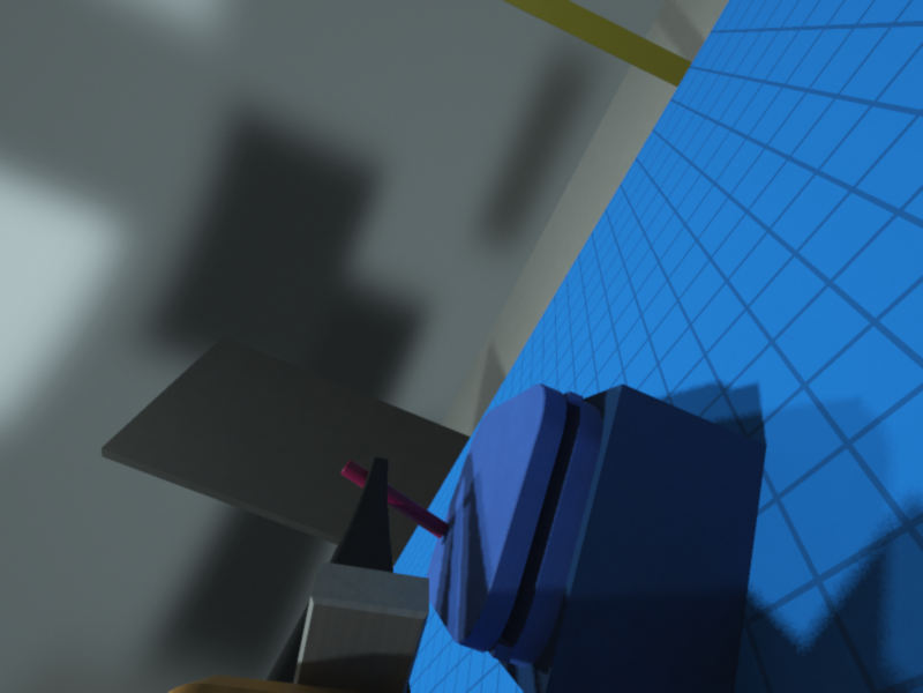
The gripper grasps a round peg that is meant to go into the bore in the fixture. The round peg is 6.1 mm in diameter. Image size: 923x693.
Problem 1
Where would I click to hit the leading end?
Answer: (443, 531)

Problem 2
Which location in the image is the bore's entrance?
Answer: (445, 535)

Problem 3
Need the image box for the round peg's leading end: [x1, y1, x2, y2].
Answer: [439, 523, 448, 538]

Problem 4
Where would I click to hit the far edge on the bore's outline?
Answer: (443, 534)

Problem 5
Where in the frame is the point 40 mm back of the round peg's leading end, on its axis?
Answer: (353, 471)

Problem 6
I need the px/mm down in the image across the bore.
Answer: 2.9

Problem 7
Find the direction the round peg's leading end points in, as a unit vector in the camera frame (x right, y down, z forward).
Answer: [0.83, 0.56, 0.03]

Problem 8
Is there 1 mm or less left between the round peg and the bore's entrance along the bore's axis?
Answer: yes

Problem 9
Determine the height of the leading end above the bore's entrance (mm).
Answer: 1 mm

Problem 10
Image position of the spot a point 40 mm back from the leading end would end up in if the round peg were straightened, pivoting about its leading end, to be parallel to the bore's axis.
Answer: (342, 492)

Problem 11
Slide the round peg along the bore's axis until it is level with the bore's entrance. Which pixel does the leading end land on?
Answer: (445, 531)

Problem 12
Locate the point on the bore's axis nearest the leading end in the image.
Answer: (443, 534)

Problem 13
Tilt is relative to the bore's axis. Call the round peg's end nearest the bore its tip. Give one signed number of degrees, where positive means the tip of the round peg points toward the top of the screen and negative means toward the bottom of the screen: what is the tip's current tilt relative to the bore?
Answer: -11.5

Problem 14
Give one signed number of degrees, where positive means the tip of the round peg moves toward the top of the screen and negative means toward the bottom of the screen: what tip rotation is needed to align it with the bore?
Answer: 11.5
